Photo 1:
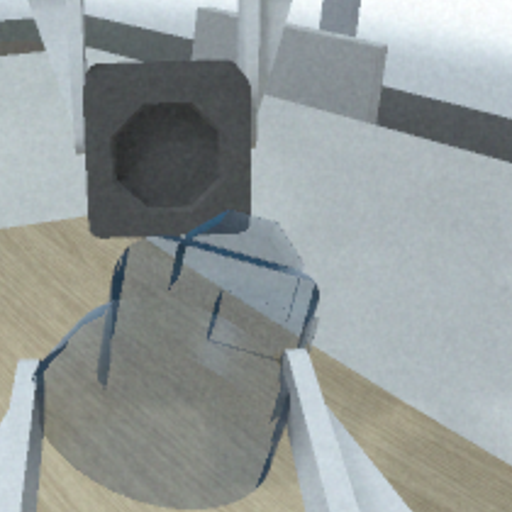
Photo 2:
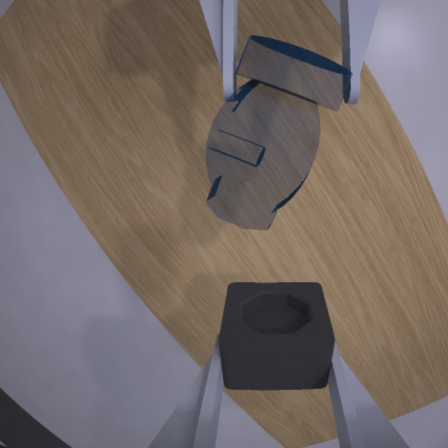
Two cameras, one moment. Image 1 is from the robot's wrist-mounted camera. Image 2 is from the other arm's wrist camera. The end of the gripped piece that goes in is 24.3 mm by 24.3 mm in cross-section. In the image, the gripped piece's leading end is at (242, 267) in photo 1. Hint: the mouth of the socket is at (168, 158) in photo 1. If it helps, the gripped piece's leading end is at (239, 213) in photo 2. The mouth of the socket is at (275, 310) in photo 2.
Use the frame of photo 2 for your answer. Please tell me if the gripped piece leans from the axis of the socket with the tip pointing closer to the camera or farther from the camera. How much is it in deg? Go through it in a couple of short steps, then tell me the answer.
If it were straight, the gripped piece would be seen about 69° from end-on
It's seen about 70° from end-on
Its back end leans 70 - 69 = 1° farther from the camera, so its tip points closer to the camera
Answer: 1 deg closer
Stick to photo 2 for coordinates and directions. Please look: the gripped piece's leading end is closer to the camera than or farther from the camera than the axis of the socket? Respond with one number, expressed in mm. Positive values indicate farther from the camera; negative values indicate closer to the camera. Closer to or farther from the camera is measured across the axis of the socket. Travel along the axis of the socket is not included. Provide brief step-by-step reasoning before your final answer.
Photo 2: tip at (239, 213), socket at (275, 310)
Photo 1: tip at (242, 267), socket at (168, 158)
Let g be the gap along the axis, d the offset away from photo 2's camera, and s the offset to the right in photo 2
s ≈ -12.9 mm
In photo 2 it looks 34.5 mm out along the axis: 0.79 g + 0.61 d + 0.04 s = 34.5
In photo 1 it looks 24.7 mm out along the axis: 0.27 g + 0.96 d - 0.12 s = 24.7
Solving: g = 32.8 mm, d = 14.9 mm
Answer: 14.9
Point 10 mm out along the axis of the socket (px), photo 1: (170, 170)
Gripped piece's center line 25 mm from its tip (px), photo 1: (211, 321)
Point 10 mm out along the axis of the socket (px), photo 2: (276, 288)
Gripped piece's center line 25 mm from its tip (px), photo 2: (263, 150)
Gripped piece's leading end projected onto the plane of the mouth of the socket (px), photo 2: (242, 288)
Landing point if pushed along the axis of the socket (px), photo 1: (224, 215)
